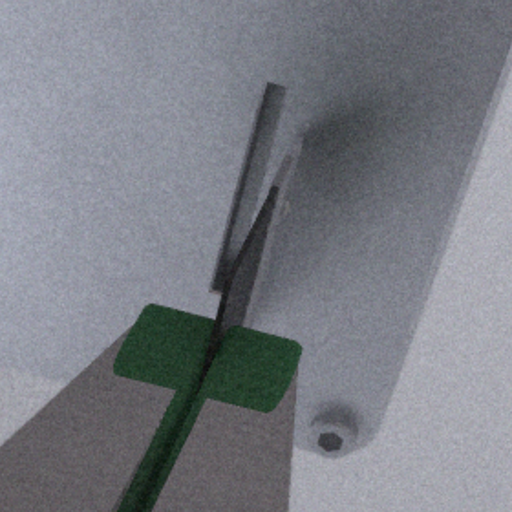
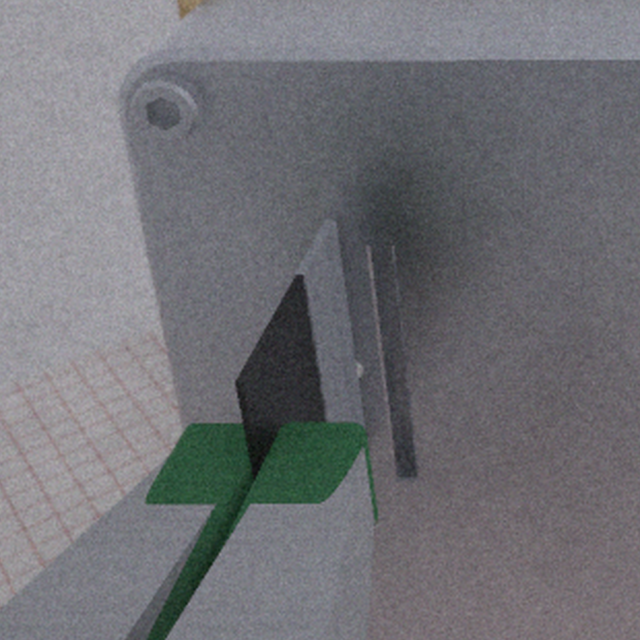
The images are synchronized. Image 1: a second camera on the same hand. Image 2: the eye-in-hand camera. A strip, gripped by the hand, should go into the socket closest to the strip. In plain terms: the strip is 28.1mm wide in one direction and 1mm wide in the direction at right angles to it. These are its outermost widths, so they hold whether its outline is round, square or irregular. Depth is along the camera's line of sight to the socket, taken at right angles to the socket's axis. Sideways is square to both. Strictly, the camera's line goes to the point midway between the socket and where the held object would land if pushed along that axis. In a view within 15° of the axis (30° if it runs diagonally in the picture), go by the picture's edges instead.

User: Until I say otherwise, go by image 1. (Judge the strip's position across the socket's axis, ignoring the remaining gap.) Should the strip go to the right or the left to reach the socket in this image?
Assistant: The left
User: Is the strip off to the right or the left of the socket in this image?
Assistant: The right
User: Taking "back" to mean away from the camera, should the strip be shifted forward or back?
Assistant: forward
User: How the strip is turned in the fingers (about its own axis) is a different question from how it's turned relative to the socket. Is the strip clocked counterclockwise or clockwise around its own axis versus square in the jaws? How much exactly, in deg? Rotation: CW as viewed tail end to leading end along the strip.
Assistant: 0.0°
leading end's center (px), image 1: [271, 238]
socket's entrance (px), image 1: [246, 194]
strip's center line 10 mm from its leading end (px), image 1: [246, 292]
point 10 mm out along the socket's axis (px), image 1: [216, 245]
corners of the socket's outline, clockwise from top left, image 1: [266, 83], [285, 89], [228, 296], [210, 291]
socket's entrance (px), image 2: [394, 369]
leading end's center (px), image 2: [347, 339]
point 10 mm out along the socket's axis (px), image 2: [372, 432]
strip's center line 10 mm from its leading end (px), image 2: [319, 401]
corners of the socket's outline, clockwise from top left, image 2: [369, 248], [391, 248], [416, 479], [396, 479]
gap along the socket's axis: 0.7 mm
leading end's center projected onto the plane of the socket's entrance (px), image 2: [349, 335]
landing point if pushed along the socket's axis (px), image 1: [273, 234]
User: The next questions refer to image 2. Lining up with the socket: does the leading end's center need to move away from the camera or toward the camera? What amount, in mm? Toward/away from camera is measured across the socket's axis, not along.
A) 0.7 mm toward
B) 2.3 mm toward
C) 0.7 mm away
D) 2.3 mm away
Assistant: D
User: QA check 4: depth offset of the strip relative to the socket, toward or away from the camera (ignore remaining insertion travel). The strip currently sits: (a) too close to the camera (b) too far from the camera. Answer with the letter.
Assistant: a
